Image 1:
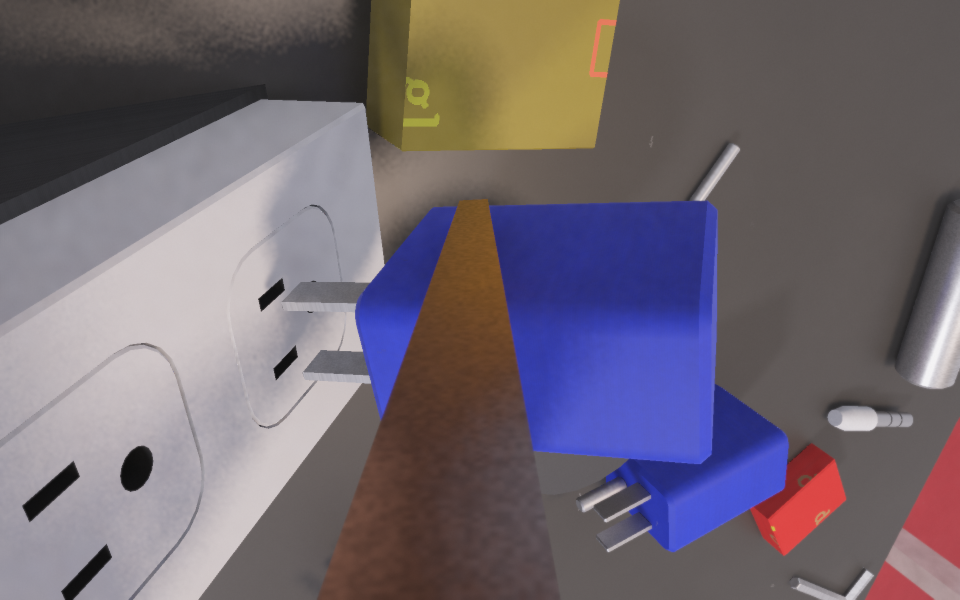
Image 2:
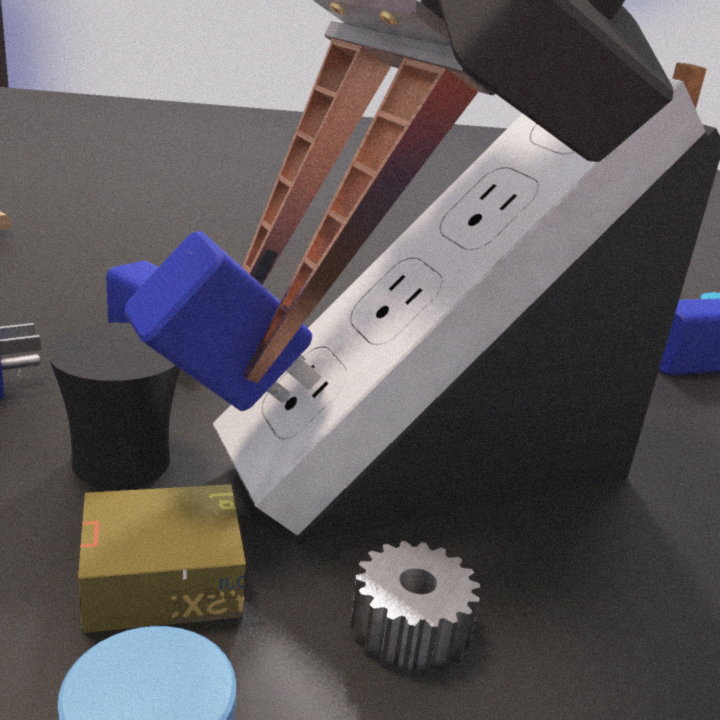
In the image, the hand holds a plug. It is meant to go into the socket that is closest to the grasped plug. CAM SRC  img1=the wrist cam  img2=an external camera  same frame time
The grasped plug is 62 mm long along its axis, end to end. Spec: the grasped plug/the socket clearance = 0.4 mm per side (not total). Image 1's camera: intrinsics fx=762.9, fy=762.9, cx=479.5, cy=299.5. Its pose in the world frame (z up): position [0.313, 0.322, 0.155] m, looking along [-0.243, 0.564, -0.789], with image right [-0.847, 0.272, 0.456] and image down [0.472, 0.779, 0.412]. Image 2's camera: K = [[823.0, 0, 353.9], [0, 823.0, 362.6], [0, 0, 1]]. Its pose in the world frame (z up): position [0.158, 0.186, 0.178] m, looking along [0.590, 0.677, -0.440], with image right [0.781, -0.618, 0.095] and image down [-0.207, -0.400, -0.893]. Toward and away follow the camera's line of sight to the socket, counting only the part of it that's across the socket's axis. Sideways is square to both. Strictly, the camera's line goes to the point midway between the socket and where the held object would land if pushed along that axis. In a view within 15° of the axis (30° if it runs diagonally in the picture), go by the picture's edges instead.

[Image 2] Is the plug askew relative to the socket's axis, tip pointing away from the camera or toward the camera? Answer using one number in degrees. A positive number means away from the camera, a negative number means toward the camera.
5
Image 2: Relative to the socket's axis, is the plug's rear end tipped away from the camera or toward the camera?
toward
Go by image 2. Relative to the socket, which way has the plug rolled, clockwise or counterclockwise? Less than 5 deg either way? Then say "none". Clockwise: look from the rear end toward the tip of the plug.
none
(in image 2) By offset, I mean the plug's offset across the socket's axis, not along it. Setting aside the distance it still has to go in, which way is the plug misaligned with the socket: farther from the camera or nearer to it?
Nearer
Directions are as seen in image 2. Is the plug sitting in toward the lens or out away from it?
in
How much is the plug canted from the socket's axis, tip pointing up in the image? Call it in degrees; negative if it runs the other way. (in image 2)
2
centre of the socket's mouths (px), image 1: (295, 313)
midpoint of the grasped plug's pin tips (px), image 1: (315, 314)
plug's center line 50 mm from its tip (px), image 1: (627, 321)
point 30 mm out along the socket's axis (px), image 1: (467, 335)
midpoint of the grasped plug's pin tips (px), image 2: (297, 384)
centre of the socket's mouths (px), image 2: (302, 391)
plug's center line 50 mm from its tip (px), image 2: (197, 304)
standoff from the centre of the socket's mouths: 4.3 mm
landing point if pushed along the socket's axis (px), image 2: (304, 391)
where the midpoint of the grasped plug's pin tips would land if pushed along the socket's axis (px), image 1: (292, 311)
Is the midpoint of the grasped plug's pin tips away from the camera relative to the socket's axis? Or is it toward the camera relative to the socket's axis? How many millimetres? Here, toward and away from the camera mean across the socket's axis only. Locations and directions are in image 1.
toward, 0.9 mm
